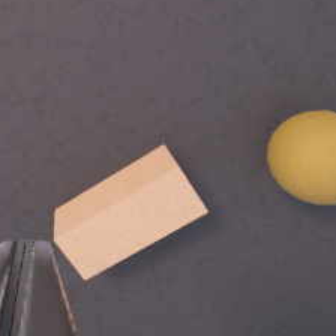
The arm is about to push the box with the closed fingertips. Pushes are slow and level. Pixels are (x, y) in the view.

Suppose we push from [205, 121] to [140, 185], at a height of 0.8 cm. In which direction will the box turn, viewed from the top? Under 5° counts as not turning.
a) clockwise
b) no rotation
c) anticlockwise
b
